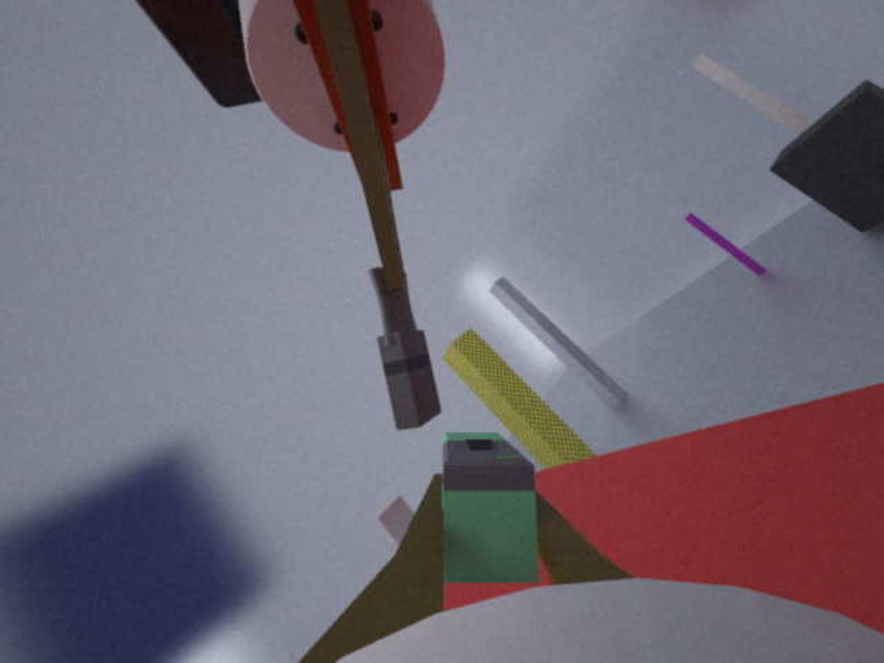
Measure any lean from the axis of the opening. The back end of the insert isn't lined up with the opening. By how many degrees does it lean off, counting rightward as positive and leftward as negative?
-12.5°
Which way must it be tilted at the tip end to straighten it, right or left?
left
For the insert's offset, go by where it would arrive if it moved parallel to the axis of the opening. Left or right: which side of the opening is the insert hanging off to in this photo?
left
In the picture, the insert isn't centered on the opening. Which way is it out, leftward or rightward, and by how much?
Leftward, 18 mm
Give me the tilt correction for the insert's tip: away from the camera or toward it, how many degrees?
Toward the camera, 6.0°
